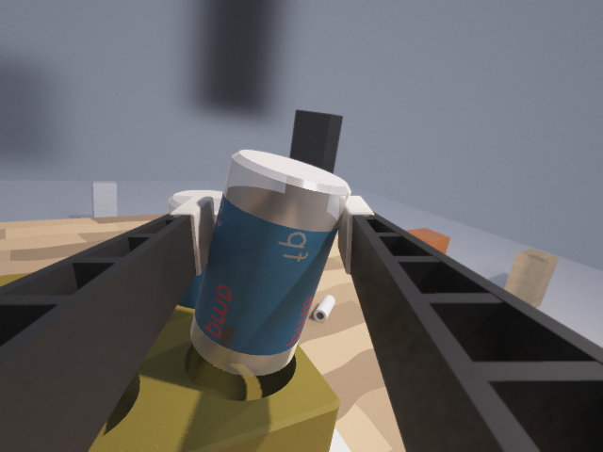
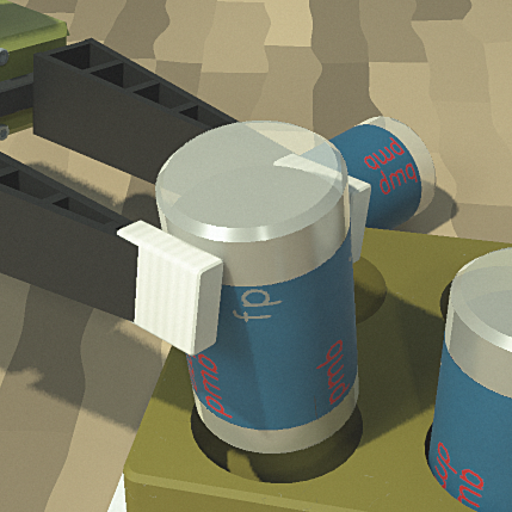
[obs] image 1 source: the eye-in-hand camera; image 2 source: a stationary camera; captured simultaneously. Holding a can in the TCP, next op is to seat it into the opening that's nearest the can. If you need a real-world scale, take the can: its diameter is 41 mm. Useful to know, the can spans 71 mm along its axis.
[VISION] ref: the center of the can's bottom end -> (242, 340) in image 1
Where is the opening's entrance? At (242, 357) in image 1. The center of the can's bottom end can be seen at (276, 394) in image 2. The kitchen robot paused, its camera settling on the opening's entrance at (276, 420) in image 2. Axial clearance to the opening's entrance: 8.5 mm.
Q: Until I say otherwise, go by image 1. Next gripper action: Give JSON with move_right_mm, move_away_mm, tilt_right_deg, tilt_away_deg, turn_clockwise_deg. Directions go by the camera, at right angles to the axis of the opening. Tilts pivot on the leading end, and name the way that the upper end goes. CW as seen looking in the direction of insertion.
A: {"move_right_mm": 0.5, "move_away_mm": 0.3, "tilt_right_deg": -9, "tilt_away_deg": 1, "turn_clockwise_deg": 0}
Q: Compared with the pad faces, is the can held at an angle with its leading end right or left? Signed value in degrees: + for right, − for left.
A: -17
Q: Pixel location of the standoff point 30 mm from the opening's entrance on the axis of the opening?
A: (249, 291)
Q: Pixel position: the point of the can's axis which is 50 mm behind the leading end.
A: (277, 224)
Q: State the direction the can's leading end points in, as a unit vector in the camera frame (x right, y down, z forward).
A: [-0.29, 0.91, 0.29]
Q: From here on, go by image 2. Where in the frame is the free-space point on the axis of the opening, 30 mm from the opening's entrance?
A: (278, 328)
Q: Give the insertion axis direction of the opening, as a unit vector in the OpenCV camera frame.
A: [0.04, 0.82, 0.57]
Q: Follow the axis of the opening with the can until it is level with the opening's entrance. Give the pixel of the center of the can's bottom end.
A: (276, 418)
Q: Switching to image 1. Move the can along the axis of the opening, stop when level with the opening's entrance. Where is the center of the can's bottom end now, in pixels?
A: (240, 358)
